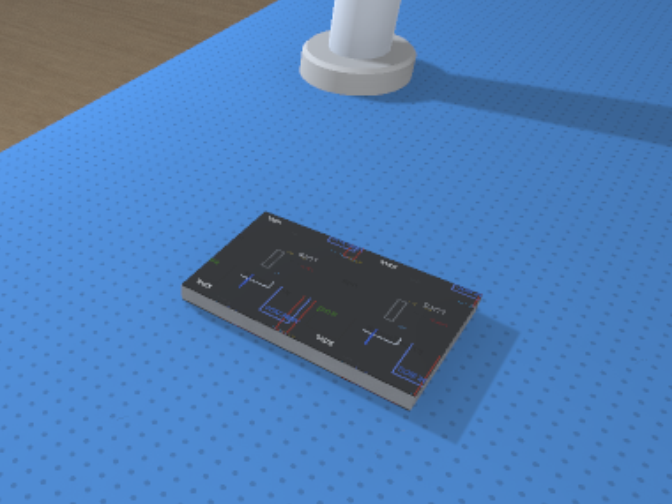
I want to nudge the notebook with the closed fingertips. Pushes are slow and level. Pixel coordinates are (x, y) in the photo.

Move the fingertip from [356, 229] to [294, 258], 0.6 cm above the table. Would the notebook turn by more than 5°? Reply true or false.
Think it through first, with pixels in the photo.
In the photo, it goes mostly left.
The center of mass is at [327, 297].
The push's line passes above the center of mass.
Pushing left, above the center of mass, turns it counterclockwise.
Answer: true
